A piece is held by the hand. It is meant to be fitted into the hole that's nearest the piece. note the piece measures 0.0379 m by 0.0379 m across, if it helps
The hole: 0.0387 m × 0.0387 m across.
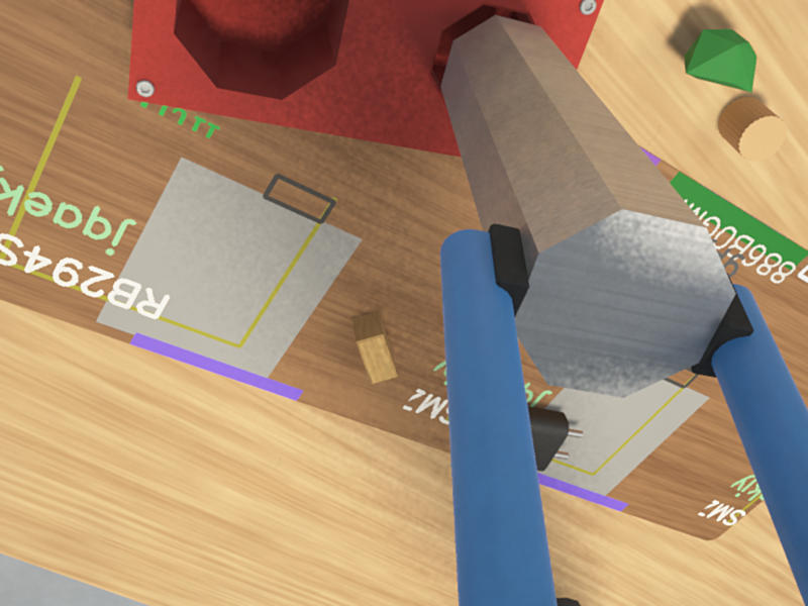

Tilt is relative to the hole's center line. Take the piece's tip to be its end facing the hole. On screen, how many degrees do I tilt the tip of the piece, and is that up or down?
6°, up
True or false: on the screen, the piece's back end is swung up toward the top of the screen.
True
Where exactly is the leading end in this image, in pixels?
(500,77)
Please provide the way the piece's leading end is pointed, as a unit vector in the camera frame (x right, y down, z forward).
[-0.05, -0.52, 0.85]
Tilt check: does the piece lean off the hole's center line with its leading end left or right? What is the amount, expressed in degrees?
right, 6 degrees
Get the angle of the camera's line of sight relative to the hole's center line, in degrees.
25 degrees
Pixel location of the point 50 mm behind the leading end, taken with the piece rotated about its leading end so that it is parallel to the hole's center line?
(542,143)
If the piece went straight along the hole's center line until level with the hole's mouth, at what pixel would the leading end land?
(490,60)
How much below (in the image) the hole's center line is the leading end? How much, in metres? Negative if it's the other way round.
-0.0014
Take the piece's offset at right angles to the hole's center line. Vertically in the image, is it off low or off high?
High
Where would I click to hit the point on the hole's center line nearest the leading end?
(499,81)
